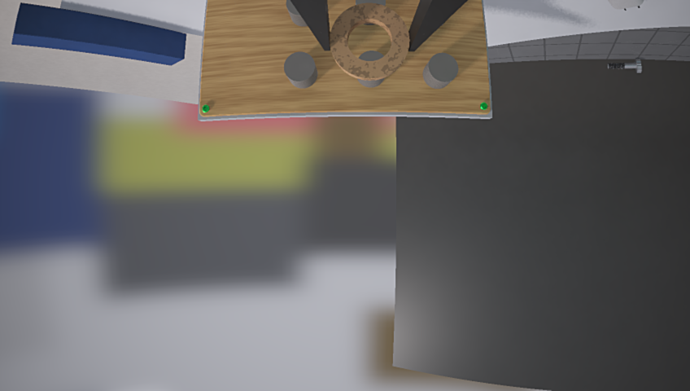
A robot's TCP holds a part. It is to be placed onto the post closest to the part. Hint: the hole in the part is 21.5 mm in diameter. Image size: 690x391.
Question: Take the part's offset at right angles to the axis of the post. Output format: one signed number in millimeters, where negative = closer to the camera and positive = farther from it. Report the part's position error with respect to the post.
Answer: -3
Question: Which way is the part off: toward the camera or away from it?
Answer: Toward the camera, 3 mm.
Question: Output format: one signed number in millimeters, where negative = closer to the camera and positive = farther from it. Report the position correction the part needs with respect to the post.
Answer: 3
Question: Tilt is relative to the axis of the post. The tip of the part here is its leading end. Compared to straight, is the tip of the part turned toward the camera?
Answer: No
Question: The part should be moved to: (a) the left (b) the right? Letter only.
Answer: b
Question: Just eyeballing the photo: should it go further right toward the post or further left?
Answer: It should go further right.
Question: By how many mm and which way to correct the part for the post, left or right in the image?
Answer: 3 mm right
